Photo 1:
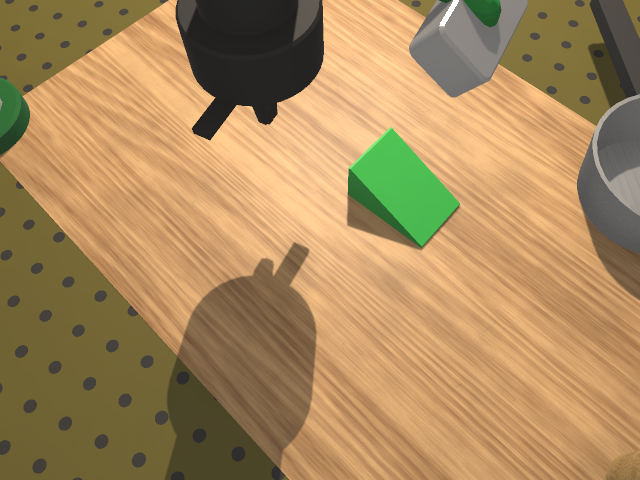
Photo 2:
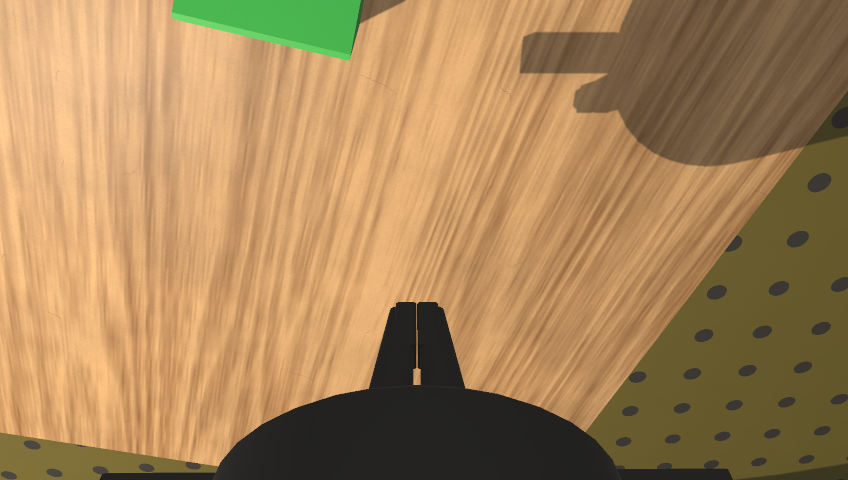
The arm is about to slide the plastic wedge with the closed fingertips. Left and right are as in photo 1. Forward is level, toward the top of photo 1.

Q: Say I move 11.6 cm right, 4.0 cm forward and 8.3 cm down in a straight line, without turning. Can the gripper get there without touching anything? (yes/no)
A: no
